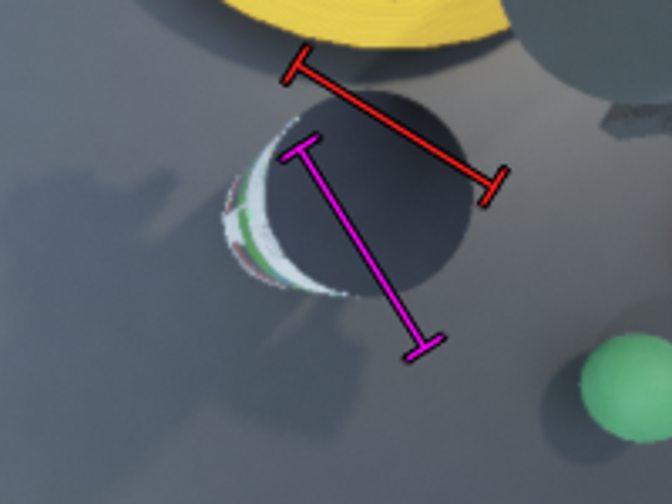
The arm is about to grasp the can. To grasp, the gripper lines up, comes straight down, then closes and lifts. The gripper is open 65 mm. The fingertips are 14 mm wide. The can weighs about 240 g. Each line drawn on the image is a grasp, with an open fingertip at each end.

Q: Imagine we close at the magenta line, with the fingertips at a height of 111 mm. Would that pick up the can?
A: No
